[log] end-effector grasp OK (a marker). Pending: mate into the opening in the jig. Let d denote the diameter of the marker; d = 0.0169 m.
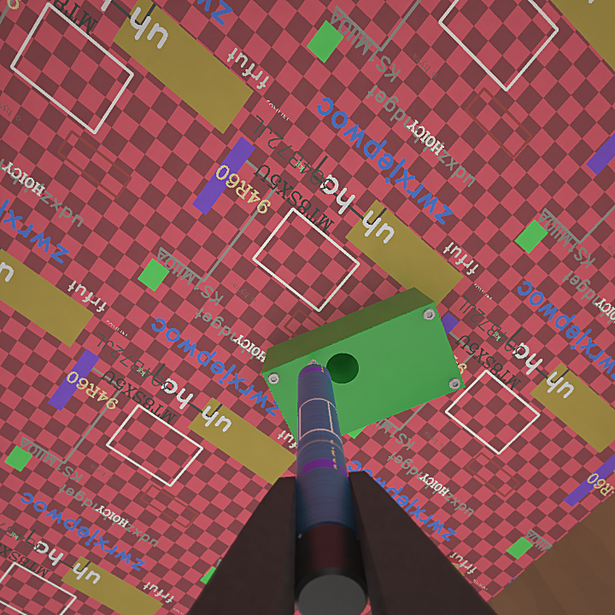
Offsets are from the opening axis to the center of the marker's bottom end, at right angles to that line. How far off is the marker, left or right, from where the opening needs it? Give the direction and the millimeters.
16.0 mm left

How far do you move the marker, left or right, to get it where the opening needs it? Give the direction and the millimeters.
16.0 mm right

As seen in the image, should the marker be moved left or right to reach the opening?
Right

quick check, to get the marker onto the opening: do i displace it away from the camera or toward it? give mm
away from the camera, 8.7 mm

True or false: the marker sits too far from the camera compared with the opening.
False
